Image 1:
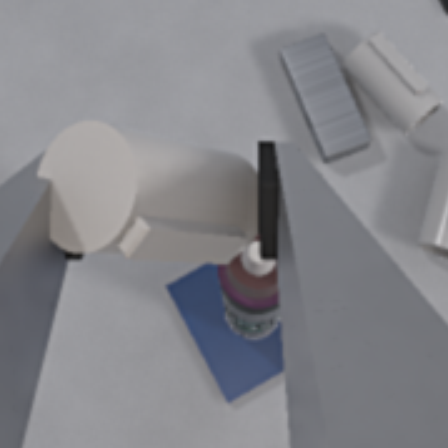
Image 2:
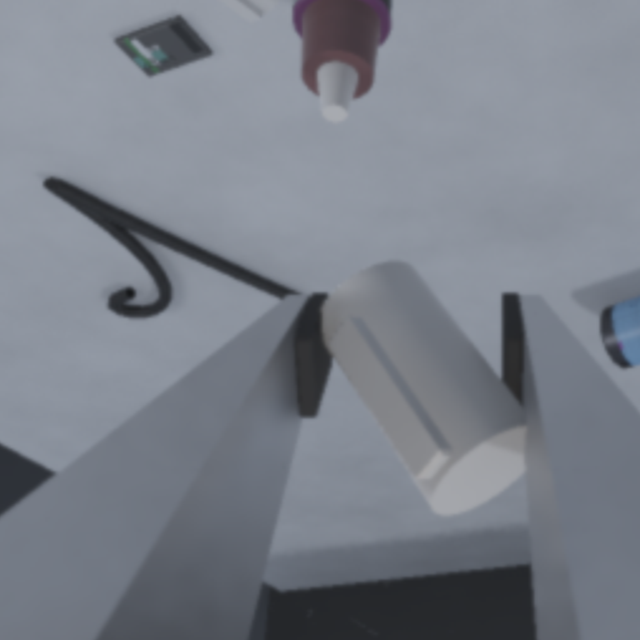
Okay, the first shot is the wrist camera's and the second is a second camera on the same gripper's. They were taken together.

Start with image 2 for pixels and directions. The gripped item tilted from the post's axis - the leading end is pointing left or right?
left
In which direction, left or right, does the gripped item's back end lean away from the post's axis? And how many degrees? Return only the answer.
right, 30°
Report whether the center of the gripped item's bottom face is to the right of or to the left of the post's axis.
right
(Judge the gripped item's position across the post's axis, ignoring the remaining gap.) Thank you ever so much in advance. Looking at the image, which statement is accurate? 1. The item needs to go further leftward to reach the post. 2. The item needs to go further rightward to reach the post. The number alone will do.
1
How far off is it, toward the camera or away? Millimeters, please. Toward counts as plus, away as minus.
-1.3 mm
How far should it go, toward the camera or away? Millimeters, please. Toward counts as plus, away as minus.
+1.3 mm
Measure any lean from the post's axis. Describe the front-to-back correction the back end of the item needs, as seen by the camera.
Leaning away from the camera
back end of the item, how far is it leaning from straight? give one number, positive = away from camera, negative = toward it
-11°
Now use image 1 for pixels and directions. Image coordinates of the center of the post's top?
(259, 252)
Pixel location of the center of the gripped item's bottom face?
(219, 205)
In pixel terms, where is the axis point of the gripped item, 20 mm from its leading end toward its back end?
(139, 194)
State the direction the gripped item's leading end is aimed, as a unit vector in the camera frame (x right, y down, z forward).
[0.53, 0.15, 0.83]
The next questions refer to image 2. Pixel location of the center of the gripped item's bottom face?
(369, 303)
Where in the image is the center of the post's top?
(334, 113)
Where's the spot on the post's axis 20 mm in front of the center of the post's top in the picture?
(326, 215)
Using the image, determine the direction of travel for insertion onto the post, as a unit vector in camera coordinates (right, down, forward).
[-0.01, -0.84, 0.54]
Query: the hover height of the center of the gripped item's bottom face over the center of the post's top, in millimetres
33.9 mm
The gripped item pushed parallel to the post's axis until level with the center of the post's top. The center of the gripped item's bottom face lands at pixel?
(378, 122)
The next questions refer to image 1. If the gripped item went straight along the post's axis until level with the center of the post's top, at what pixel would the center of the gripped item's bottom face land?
(223, 240)
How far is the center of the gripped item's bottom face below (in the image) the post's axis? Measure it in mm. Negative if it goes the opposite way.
-2.3
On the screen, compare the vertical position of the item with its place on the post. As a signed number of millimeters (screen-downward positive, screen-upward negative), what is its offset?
-2.3 mm
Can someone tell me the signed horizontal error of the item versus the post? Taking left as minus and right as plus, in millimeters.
-6.7 mm
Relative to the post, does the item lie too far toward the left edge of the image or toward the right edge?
It lies too far toward the left edge.
